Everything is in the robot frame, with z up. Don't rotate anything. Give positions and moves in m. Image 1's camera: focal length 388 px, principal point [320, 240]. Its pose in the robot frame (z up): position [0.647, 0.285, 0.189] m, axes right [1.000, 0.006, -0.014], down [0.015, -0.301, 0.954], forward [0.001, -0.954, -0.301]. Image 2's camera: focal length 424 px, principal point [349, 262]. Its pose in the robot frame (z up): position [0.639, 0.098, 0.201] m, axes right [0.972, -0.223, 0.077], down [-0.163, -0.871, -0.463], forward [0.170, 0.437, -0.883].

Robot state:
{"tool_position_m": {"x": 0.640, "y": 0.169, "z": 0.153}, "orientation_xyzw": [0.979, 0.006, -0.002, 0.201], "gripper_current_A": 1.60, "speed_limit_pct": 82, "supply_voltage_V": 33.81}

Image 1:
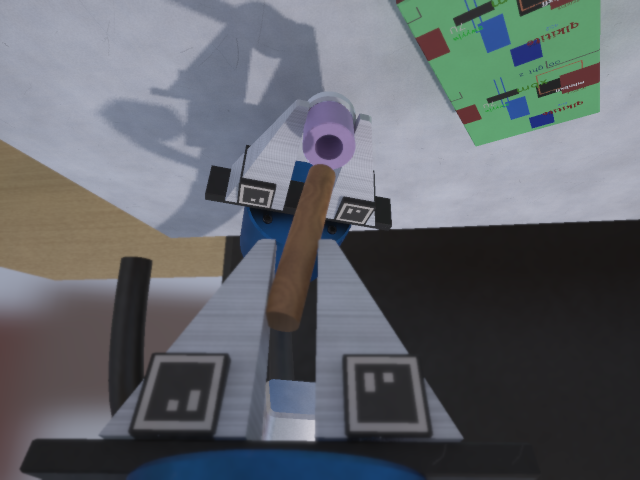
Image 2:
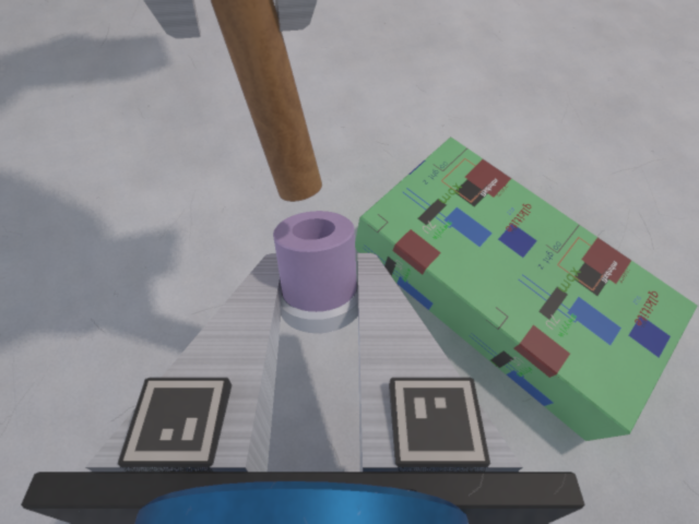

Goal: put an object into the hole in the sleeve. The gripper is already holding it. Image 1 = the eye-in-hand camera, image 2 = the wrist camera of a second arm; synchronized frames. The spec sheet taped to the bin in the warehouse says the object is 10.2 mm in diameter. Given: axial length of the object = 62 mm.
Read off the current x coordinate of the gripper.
0.640
